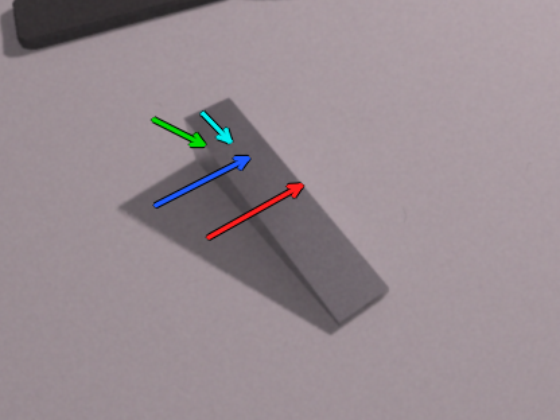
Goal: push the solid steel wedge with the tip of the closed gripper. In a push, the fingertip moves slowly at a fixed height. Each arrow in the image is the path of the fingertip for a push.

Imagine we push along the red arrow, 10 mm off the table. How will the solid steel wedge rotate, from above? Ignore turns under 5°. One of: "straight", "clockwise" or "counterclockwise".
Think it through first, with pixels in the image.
The push goes from (208, 237) to (300, 185).
In the image, it goes mostly right.
The center of mass is at (258, 183).
The push's line passes below the center of mass.
Pushing right, below the center of mass, turns it counterclockwise.
Answer: counterclockwise
